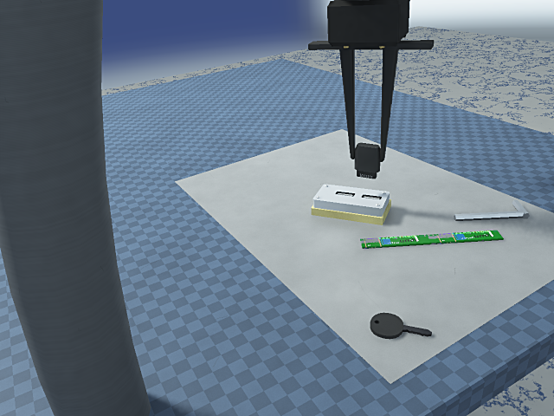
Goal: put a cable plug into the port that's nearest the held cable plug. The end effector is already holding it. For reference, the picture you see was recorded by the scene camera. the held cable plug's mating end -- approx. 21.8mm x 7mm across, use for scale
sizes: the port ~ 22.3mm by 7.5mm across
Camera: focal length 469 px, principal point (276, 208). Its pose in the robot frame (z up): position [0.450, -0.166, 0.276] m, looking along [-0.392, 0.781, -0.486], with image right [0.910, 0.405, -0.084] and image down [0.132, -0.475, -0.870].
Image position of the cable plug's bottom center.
(366, 176)
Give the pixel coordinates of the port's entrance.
(371, 197)
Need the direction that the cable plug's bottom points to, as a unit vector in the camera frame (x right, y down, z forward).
[0.06, 0.84, 0.54]
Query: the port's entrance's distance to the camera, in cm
54.1 cm
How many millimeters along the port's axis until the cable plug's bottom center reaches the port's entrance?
23 mm
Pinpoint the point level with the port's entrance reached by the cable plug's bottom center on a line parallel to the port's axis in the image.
(366, 194)
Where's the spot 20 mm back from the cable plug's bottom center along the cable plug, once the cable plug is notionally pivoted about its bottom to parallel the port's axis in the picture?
(366, 160)
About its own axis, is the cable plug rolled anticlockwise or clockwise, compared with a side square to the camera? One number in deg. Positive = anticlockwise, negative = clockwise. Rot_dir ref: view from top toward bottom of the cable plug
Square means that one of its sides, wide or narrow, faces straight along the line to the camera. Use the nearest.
-13
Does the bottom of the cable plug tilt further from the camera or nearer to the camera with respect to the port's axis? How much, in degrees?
3° further
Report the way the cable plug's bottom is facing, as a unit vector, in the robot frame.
[-0.05, 0.05, -1.00]
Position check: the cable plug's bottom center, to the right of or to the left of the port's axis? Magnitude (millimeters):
6 mm left
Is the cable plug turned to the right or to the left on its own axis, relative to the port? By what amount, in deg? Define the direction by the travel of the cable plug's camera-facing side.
0°
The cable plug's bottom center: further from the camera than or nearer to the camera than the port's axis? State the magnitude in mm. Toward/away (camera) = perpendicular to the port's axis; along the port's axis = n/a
Can't tell exactly from this view: probably between 2 mm nearer and 9 mm further. I'd look again from closer, or from another side.
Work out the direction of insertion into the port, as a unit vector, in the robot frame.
[0.00, 0.00, -1.00]
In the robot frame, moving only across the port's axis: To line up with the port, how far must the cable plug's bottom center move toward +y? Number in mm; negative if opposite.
-4
